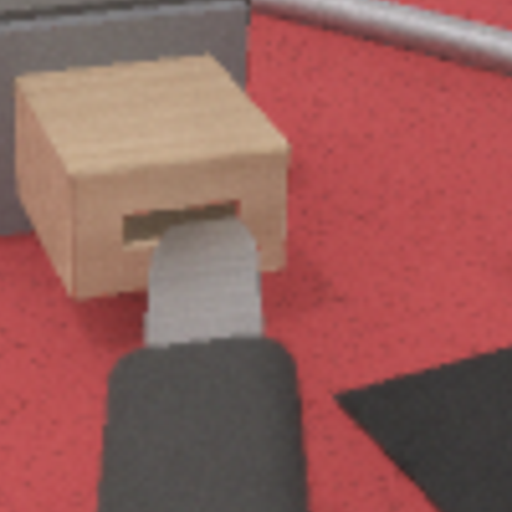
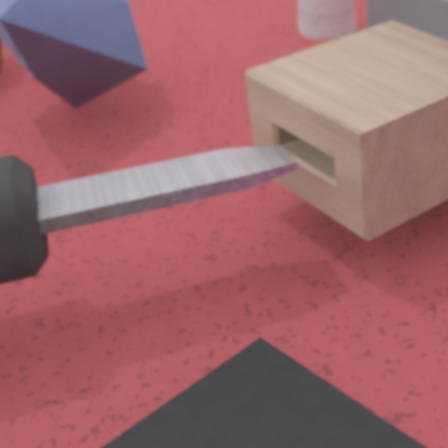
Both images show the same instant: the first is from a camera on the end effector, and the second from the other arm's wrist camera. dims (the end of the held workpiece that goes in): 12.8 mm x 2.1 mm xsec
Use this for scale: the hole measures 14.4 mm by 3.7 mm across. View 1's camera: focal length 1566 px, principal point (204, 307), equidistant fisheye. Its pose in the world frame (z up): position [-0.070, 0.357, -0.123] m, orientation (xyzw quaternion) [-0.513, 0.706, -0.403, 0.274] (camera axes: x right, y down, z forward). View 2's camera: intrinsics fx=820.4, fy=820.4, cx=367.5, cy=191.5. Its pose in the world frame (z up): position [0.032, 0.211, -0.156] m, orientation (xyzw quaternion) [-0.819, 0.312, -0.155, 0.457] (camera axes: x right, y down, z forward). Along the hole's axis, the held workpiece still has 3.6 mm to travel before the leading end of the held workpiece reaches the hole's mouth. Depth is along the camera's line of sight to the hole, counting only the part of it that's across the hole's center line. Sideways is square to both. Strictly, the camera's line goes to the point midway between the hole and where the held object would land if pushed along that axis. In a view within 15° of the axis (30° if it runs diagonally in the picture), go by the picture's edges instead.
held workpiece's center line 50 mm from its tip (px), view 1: (204, 470)
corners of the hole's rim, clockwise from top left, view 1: (127, 219), (236, 204), (235, 230), (127, 245)
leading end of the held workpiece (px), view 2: (289, 156)
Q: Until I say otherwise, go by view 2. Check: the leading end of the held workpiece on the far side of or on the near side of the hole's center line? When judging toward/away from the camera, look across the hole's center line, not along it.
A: near side
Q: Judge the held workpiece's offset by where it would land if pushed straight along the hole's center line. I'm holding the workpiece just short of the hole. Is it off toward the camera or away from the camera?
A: It's off toward the camera.
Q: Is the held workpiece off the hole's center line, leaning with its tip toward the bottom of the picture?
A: yes
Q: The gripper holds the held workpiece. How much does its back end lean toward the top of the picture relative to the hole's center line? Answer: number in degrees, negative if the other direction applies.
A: +11
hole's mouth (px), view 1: (182, 224)
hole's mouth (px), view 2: (302, 153)
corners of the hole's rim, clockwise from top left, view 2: (274, 126), (331, 160), (333, 182), (276, 147)
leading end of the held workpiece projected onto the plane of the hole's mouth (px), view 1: (195, 211)
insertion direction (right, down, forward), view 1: [-0.32, -0.50, 0.80]
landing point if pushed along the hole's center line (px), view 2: (308, 148)
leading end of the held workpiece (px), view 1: (204, 224)
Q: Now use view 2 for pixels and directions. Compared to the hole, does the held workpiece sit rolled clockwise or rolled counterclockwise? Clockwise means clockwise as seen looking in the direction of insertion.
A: counterclockwise
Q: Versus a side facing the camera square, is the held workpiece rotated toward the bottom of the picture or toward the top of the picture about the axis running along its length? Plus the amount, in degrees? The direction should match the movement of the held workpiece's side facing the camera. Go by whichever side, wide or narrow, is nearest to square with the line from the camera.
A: down, 20 deg
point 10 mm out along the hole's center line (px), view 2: (247, 177)
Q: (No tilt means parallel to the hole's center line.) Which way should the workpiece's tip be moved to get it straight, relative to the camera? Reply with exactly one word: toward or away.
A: away
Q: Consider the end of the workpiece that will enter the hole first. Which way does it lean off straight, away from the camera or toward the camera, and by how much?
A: Toward the camera, 16°
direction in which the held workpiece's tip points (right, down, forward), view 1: [0.00, -0.52, 0.86]
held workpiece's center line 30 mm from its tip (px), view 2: (78, 201)
